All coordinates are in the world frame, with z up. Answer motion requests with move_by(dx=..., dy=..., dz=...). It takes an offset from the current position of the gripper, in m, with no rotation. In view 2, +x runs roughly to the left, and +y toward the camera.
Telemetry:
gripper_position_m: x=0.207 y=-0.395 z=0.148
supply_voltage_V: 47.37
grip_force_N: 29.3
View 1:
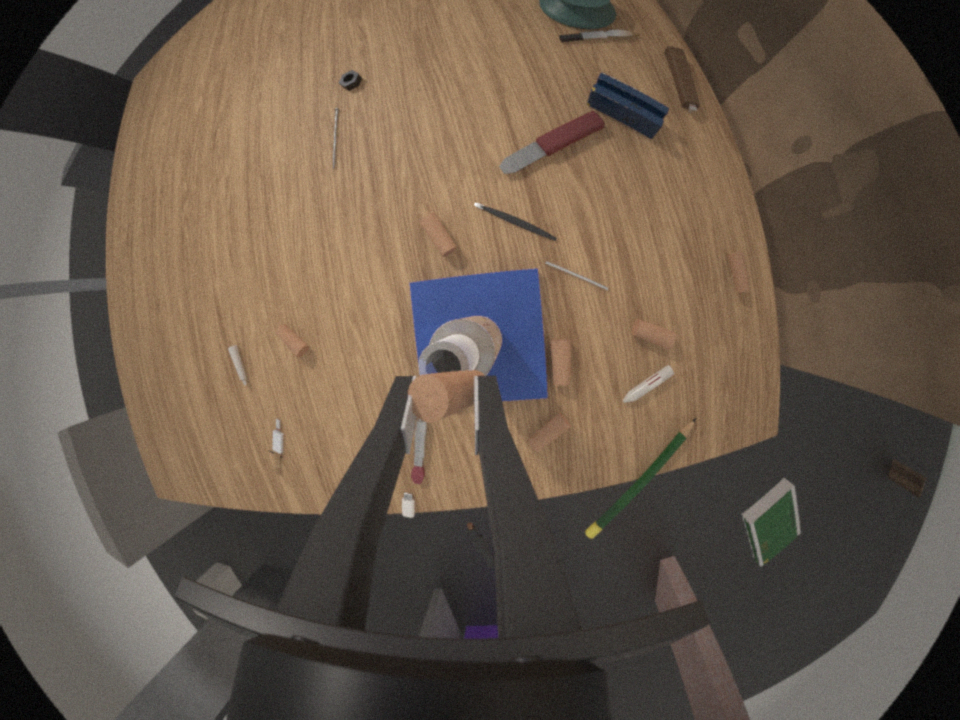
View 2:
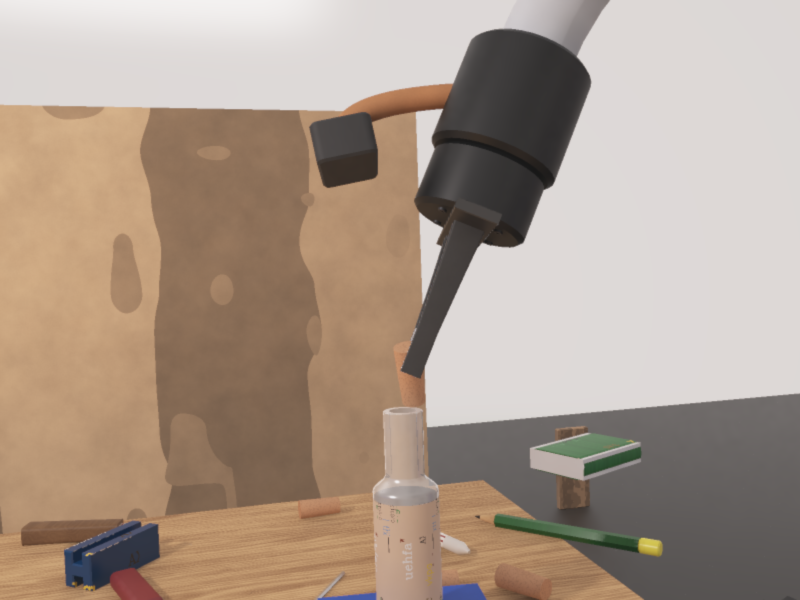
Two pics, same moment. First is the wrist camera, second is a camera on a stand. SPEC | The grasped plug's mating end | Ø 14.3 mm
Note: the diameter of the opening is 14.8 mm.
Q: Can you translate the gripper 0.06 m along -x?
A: move_by(dx=-0.060, dy=0.000, dz=0.000)
